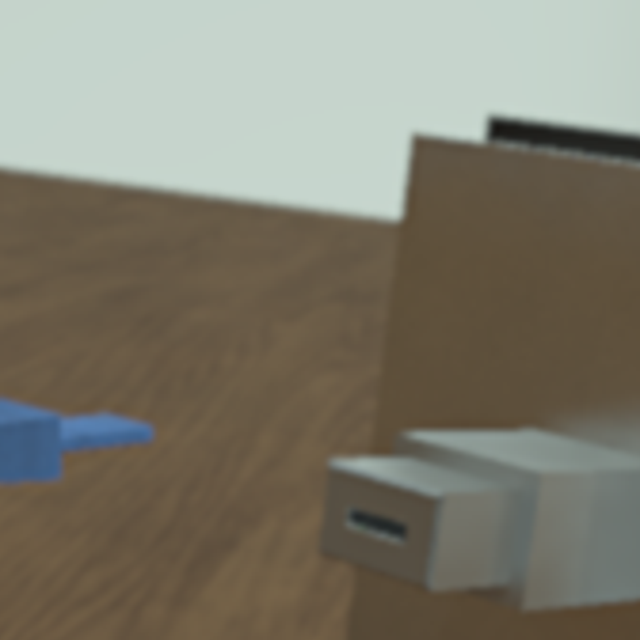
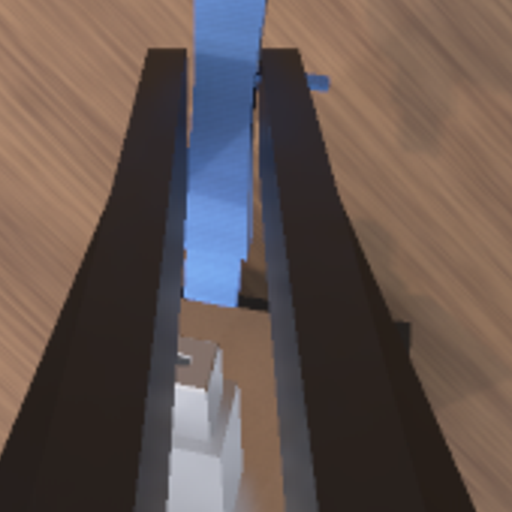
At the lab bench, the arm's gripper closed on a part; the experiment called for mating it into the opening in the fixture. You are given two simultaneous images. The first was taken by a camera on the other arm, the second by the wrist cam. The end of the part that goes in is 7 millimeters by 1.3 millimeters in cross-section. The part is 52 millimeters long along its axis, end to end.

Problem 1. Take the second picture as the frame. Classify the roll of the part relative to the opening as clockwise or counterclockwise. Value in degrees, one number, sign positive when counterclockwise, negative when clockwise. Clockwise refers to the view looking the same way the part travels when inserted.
+3

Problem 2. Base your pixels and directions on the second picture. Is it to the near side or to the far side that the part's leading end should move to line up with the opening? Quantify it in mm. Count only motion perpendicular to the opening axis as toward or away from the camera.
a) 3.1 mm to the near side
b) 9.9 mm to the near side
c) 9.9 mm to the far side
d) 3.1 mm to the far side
c

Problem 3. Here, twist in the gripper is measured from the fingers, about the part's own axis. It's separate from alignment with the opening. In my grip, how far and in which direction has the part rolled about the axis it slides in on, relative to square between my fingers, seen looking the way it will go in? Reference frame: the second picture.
10° clockwise

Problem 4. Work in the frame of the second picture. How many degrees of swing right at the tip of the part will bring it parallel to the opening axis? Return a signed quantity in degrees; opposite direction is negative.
+6

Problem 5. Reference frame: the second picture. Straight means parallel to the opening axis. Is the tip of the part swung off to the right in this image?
No.

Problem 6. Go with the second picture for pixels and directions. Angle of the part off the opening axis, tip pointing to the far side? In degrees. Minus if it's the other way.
-4

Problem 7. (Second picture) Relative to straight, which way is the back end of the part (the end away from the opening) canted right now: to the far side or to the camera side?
Far side
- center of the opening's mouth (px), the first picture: (376, 524)
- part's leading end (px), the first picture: (129, 427)
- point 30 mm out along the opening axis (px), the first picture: (113, 539)
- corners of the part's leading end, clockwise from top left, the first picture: (106, 414), (152, 426), (152, 441), (106, 429)
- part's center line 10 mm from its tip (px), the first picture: (27, 439)
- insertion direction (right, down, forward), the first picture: [0.69, -0.03, 0.72]
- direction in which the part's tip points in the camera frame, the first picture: [0.76, -0.11, 0.64]
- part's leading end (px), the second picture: (210, 299)
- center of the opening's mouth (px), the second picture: (166, 357)
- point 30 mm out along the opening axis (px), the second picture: (151, 201)
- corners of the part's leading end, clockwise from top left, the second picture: (185, 291), (237, 301), (236, 308), (183, 298)
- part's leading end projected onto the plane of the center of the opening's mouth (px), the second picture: (218, 412)
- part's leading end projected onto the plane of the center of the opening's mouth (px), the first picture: (312, 425)
